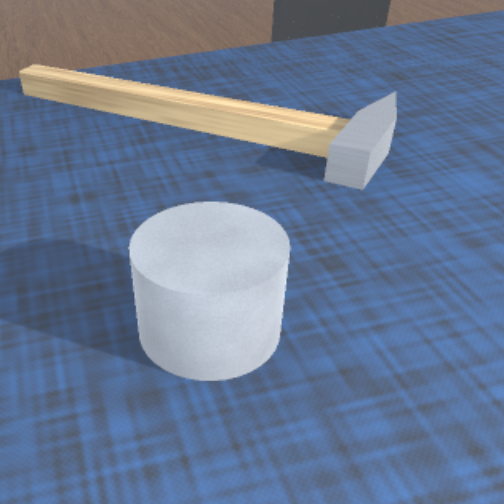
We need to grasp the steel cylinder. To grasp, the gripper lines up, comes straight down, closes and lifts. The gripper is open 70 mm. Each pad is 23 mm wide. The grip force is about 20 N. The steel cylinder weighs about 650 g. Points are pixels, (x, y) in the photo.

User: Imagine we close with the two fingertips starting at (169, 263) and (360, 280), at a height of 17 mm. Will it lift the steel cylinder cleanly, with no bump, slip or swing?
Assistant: No
